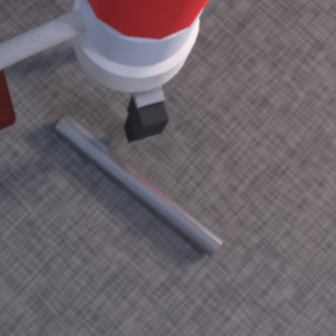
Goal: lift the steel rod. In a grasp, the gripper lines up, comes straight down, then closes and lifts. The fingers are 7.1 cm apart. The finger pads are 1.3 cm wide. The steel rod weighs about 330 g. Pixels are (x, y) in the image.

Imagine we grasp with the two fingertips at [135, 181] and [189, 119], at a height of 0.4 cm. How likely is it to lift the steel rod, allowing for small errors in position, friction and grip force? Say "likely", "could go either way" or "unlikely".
unlikely
